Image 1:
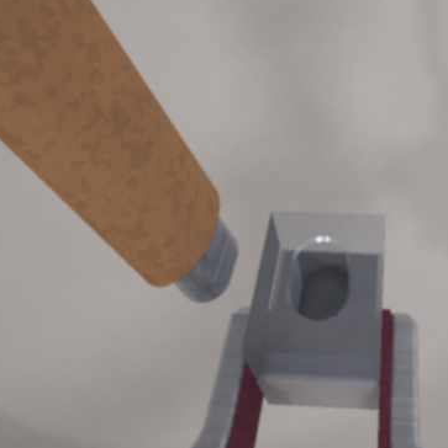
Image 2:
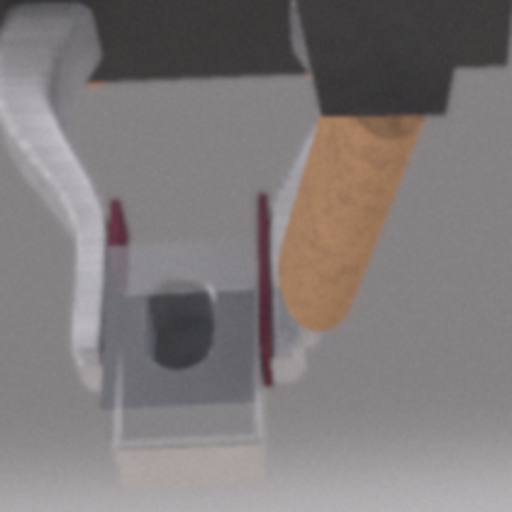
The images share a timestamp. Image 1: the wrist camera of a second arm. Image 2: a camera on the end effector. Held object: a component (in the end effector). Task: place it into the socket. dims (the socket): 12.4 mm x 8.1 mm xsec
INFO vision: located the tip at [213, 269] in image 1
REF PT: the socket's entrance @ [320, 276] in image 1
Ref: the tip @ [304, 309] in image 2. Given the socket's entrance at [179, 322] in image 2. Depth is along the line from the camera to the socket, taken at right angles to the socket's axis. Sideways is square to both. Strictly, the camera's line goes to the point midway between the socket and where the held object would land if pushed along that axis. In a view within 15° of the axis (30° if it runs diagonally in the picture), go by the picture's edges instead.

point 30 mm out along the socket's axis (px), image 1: [296, 125]
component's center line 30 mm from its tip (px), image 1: [84, 110]
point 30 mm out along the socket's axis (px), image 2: [150, 180]
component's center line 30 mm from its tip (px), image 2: [351, 171]
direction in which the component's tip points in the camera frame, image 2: [-0.21, 0.53, 0.82]
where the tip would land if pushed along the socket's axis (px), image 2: [304, 314]
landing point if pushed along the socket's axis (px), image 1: [215, 273]

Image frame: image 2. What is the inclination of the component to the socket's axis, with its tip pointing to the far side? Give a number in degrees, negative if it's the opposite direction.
3

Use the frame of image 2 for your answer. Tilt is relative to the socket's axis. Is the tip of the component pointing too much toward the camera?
No

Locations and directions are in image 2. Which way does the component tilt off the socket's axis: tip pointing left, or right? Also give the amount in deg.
left, 11°

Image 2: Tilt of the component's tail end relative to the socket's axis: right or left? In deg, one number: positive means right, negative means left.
11

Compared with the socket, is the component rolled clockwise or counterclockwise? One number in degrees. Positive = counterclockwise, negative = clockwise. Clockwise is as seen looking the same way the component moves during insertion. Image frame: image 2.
-2

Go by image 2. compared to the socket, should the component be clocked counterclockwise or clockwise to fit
counterclockwise
